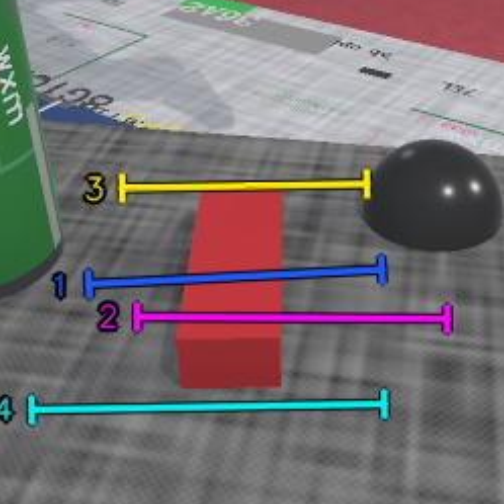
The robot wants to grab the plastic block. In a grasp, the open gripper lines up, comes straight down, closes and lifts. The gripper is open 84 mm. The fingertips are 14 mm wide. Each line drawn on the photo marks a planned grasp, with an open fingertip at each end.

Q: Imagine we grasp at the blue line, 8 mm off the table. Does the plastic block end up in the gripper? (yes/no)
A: yes
